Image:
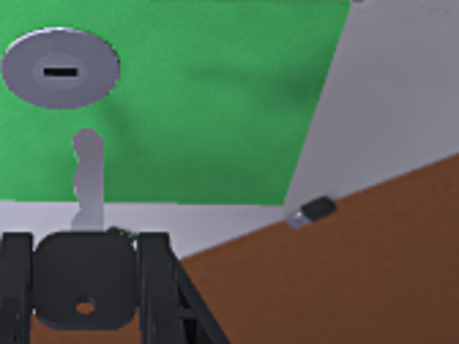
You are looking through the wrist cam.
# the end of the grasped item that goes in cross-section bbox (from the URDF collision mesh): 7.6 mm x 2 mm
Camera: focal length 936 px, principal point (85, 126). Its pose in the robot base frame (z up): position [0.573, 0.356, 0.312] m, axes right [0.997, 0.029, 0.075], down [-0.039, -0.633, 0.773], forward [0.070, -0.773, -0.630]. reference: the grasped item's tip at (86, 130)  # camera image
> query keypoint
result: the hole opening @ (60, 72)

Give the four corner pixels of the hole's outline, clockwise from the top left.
(43, 67), (77, 68), (77, 76), (43, 75)
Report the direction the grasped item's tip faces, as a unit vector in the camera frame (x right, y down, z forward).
[0.01, -0.79, 0.62]
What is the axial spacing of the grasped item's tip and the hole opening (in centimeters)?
2.2 cm
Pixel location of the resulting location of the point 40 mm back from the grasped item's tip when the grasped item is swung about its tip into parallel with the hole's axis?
(86, 284)
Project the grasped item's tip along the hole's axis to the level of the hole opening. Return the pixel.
(86, 61)
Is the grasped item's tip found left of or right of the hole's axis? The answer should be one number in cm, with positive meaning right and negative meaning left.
+0.6
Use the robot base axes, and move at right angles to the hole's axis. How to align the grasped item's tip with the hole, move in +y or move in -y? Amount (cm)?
-y, 0.4 cm
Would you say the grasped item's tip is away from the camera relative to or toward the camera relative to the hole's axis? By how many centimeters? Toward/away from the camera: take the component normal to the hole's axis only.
toward, 0.4 cm
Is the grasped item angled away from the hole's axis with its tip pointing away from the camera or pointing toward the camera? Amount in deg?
toward, 1°
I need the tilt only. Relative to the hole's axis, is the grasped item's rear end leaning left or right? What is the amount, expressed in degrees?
0°
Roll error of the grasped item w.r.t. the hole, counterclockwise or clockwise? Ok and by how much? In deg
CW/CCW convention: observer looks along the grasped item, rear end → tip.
Unclear from this view: probably between 21° clockwise and 10° counterclockwise. A closer look or another angle would help.
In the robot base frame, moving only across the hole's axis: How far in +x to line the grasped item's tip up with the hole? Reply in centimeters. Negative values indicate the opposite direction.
-0.6
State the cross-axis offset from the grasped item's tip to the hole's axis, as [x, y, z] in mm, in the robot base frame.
[-6.4, -3.9, -0.5]
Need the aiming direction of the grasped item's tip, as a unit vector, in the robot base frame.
[0.08, 0.02, -1.00]
